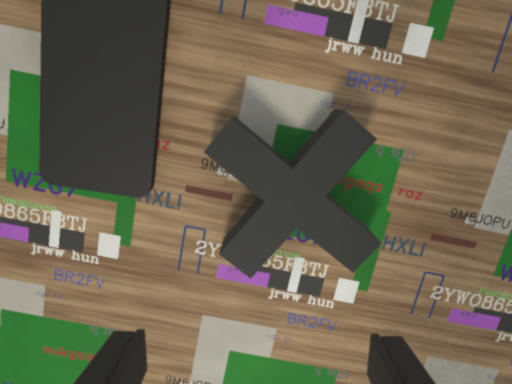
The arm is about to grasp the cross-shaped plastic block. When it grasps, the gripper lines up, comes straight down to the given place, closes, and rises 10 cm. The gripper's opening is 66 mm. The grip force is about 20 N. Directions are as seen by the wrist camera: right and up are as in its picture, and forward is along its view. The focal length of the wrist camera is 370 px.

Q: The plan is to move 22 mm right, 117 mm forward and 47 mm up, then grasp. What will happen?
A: It's held firmly, and lifts cleanly.
